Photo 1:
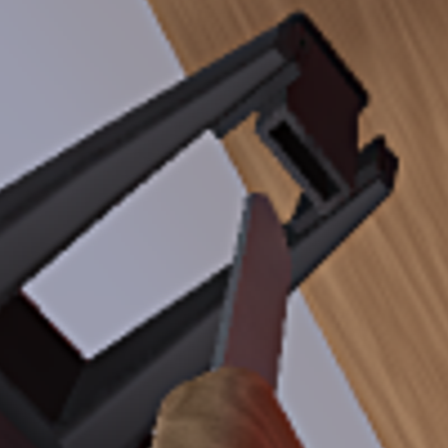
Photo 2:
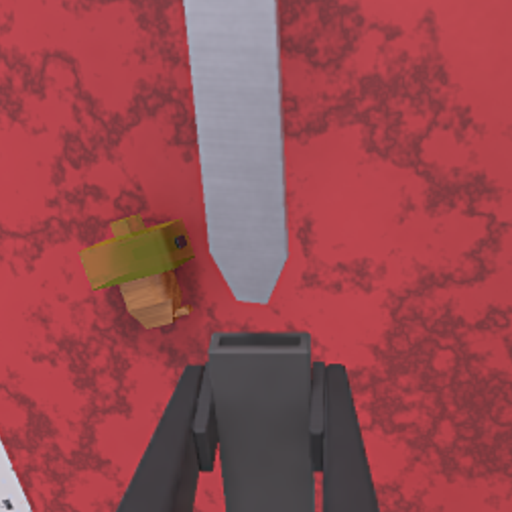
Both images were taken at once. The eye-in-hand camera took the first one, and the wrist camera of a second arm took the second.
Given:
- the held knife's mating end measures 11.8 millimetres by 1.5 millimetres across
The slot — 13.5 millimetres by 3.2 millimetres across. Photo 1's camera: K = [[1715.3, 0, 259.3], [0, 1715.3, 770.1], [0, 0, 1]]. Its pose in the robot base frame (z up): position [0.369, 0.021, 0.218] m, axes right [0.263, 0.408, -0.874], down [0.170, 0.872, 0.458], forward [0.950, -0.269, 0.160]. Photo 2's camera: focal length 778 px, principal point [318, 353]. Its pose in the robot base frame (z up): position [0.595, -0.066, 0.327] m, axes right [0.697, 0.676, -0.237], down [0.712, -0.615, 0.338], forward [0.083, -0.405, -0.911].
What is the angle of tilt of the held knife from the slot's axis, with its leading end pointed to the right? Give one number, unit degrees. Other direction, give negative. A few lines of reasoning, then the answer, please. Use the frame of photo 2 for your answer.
Leading end at [252, 301]
30 mm back along its center line: [238, 101]
If it were straight, that would be at [238, 101]
The difference has a component of 0.0 px to the right
At about 7.64 px/mm, that's 0.0 / 7.64 = 0.0 mm
Its rear end leans asin(0.0 / 30) = 0° that way
Answer: 0
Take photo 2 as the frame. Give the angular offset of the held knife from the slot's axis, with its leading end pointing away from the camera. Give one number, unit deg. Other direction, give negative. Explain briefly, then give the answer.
Leading end at [252, 301]
30 mm back along its center line: [238, 101]
If it were straight, that would be at [238, 101]
The difference has a component of 0.0 px further from the camera
At about 2.04 px/mm, that's 0.0 / 2.04 = 0.0 mm
Its rear end leans asin(0.0 / 30) = 0° that way
Answer: 0
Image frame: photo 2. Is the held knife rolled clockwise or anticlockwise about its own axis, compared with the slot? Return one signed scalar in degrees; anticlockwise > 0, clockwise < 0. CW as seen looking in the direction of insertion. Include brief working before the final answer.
Across its leading end, its midline runs from [237, 299] to [267, 302]
Matched to the slot, that would run from [237, 301] to [268, 301]
So it's rolled about 13° clockwise
Answer: -13
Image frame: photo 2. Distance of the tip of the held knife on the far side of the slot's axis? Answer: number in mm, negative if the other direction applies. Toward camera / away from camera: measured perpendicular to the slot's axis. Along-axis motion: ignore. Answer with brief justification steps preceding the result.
Photo 2: leading end at [252, 301], slot at [259, 341]
Photo 1: leading end at [272, 210], slot at [305, 161]
Let g be the gap along the axis, d the offset away from photo 2's camera, and s the offset to the right in photo 2
s ≈ -0.7 mm
In photo 2 it looks 6.1 mm out along the axis: 0.85 g + 0.53 d = 6.1
In photo 1 it looks 7.2 mm out along the axis: 0.32 g - 0.77 d + 0.55 s = 7.2
Solving: g = 10.6 mm, d = -5.5 mm
Answer: -5.5
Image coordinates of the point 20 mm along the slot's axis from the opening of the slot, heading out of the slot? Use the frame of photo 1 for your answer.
[298, 210]
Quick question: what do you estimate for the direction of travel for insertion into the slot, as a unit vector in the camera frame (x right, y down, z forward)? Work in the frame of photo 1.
[0.06, -0.62, 0.78]
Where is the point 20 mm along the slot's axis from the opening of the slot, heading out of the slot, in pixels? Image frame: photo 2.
[252, 229]
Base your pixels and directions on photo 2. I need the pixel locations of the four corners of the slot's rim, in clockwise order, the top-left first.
[220, 336], [300, 335], [300, 346], [217, 346]
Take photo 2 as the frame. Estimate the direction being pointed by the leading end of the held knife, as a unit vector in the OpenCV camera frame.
[0.02, 0.84, 0.54]
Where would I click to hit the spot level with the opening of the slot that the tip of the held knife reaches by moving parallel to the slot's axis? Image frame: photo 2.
[256, 359]
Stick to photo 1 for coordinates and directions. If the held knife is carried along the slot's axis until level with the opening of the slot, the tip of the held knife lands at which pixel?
[276, 185]
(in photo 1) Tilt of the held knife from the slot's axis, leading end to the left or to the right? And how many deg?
0°
